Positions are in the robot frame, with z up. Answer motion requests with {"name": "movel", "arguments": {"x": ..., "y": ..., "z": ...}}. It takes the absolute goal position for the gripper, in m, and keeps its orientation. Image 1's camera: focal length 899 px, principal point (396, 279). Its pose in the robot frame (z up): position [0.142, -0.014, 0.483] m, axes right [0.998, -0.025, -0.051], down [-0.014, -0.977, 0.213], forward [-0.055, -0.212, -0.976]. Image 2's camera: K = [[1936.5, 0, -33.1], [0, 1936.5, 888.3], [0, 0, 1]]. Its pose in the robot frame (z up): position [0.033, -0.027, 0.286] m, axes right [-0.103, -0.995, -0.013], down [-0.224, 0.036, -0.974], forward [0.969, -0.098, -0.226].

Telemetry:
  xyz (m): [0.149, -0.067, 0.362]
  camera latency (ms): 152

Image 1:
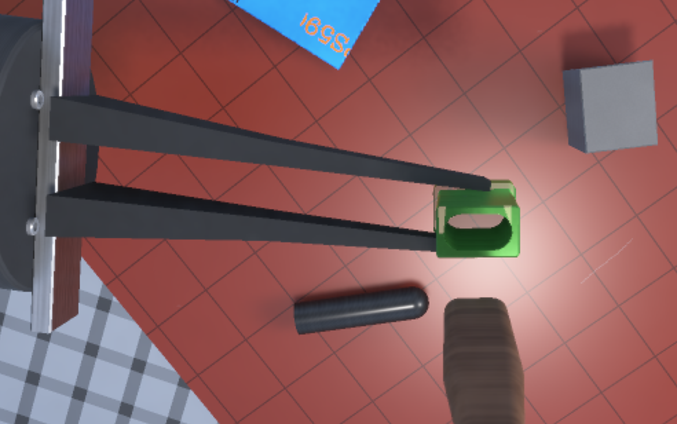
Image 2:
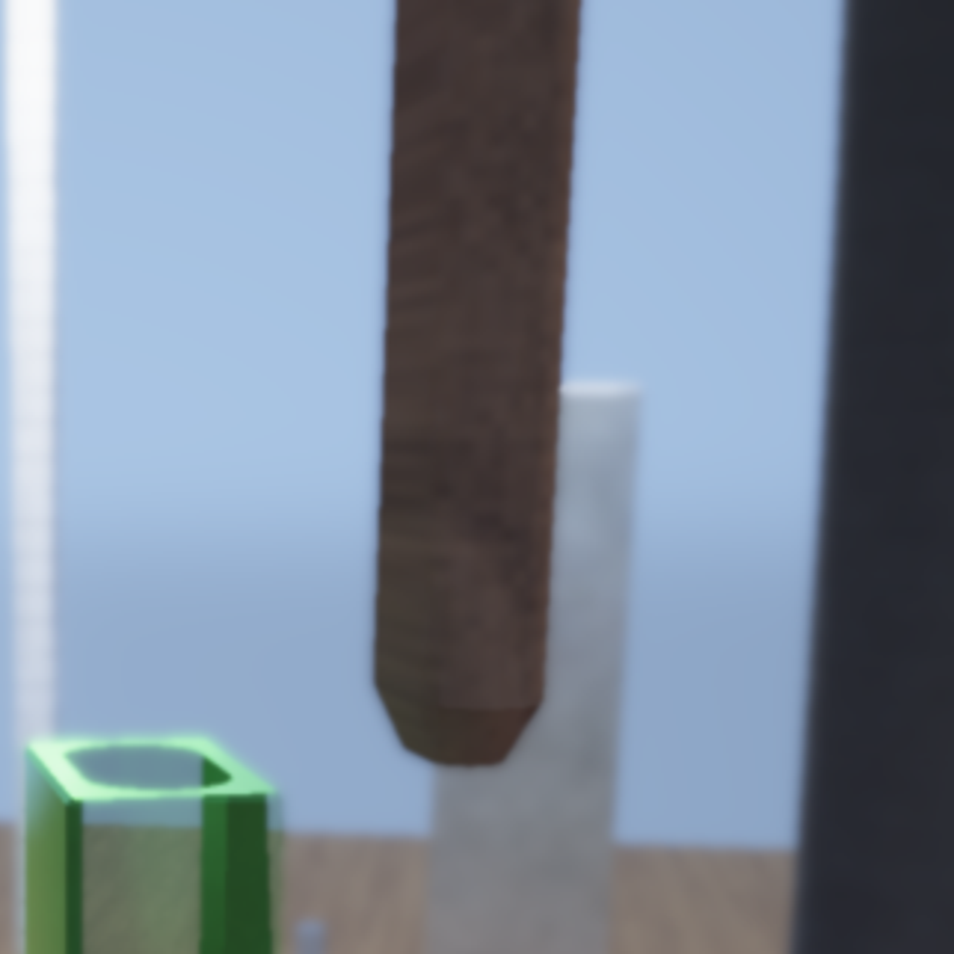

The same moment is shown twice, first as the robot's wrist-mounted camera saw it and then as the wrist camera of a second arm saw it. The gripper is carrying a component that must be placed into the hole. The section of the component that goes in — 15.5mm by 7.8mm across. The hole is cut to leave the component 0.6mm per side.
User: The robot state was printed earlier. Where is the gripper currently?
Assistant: [0.149, -0.067, 0.362]

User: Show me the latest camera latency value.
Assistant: 152 ms
